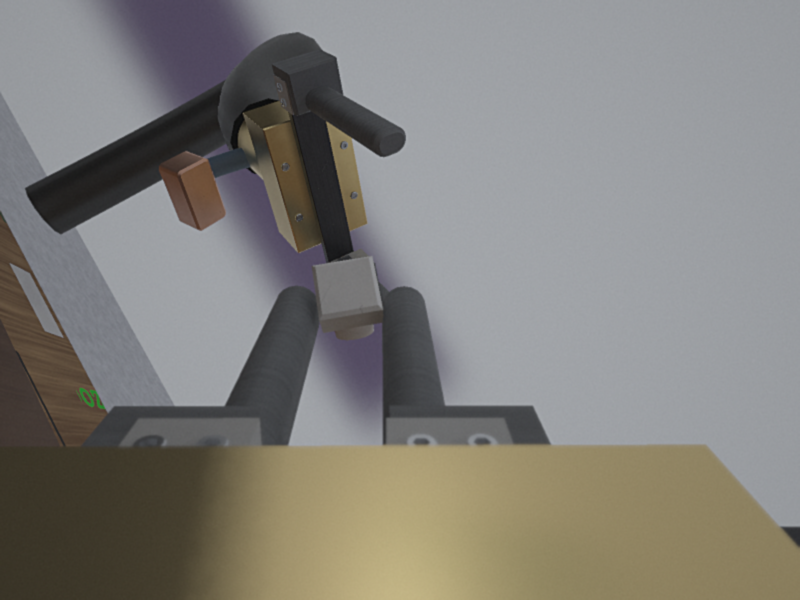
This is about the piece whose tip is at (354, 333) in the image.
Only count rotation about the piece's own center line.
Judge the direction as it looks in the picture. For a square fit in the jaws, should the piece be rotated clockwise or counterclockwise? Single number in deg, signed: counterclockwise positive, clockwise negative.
-10
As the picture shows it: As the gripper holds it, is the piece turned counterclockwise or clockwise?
counterclockwise
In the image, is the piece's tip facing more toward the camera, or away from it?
away
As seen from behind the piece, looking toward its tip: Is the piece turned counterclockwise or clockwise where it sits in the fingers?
counterclockwise
